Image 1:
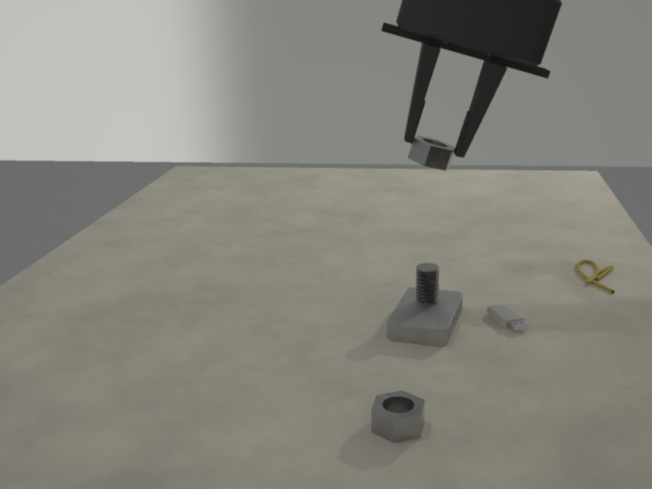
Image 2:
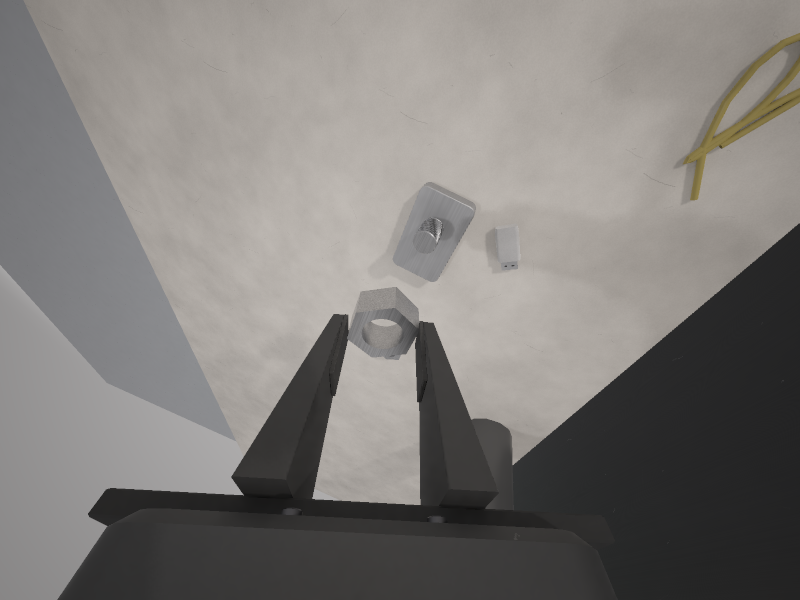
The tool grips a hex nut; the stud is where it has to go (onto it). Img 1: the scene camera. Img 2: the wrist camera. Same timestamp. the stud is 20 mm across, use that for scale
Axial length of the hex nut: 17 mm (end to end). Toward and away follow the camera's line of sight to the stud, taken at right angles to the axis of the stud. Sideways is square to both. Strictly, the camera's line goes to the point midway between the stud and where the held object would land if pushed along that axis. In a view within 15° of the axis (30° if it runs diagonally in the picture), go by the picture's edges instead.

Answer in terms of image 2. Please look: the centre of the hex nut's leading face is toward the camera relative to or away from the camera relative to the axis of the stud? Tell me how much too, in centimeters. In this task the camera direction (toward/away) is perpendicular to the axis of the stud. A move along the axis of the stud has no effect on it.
away, 0.10 cm

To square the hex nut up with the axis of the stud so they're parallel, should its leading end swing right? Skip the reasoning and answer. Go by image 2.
yes

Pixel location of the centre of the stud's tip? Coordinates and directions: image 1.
[427, 266]

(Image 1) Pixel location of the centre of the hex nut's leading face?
[428, 162]

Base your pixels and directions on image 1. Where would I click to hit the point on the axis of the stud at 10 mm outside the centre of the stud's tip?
[427, 255]

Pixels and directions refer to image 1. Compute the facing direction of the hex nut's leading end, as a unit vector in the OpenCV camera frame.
[-0.26, 0.91, 0.31]

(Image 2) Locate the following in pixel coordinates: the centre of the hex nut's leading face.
[384, 312]

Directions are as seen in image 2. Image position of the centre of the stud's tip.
[424, 243]

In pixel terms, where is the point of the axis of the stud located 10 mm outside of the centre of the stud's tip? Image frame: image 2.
[421, 248]

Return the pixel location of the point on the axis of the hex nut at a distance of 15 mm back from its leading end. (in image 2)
[382, 331]

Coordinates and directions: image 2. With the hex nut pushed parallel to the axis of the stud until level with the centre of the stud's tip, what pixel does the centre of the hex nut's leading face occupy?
[423, 243]

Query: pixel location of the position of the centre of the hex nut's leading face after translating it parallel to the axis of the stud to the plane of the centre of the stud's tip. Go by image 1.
[427, 267]
